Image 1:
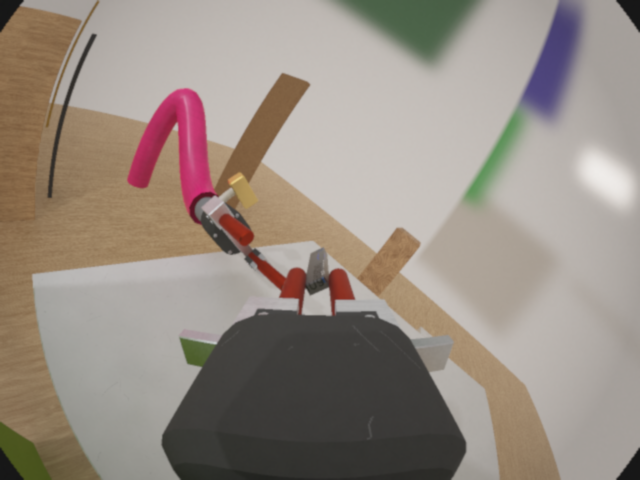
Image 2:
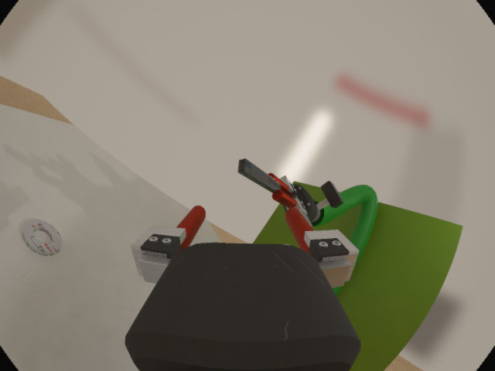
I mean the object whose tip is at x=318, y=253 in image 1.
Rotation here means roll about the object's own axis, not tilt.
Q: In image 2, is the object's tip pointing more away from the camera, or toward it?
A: Toward
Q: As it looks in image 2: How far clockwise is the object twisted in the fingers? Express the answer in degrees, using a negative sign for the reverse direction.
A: 28
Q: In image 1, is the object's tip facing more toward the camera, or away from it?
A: Away
